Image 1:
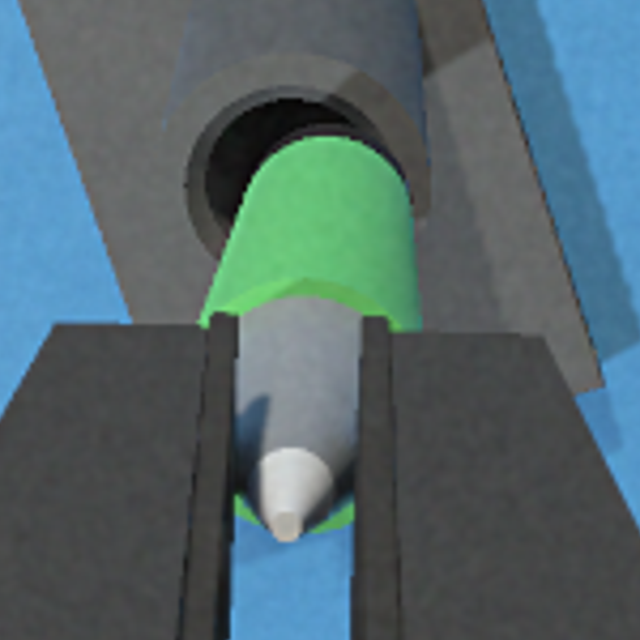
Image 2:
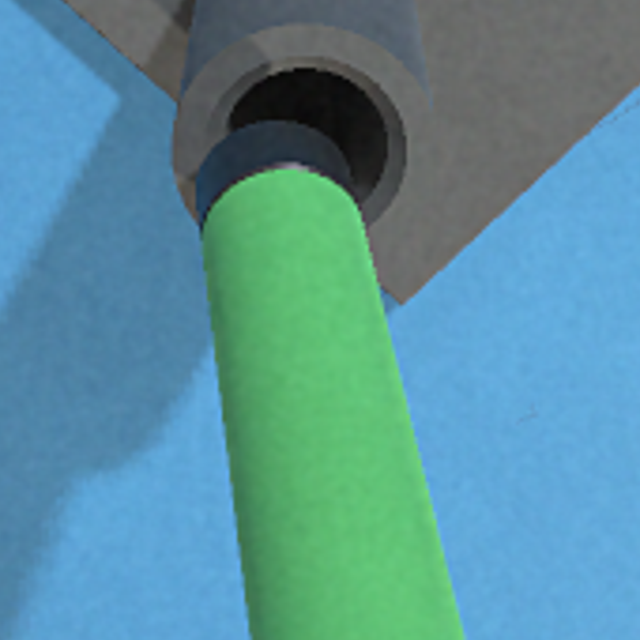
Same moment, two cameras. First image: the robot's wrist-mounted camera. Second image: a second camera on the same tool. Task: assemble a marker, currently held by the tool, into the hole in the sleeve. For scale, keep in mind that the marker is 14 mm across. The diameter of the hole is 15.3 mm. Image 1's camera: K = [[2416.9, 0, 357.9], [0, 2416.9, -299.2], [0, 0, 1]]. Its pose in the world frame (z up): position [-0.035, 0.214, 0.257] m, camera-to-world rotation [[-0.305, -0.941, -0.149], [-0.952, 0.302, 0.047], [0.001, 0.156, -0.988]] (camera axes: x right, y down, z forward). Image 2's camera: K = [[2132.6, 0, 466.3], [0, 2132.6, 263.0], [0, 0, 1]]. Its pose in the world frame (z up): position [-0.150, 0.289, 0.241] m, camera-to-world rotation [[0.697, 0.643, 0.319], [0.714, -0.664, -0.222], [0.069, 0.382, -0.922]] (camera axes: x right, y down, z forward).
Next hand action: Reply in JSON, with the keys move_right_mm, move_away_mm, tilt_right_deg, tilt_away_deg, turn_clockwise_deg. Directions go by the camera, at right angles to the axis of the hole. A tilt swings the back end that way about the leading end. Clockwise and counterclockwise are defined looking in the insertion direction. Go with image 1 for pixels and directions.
{"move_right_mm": -3.4, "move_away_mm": 0.1, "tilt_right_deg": 1, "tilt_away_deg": 12, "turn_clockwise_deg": 0}
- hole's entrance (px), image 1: [291, 188]
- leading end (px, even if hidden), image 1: [329, 205]
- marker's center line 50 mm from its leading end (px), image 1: [313, 324]
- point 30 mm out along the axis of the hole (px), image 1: [280, 331]
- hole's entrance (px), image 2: [305, 153]
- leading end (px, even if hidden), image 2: [272, 183]
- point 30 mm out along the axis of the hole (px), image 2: [305, 281]
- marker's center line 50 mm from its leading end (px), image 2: [339, 543]
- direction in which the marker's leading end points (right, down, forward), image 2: [-0.17, -0.54, 0.83]
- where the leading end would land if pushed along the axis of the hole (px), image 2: [273, 169]
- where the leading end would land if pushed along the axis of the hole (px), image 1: [329, 188]
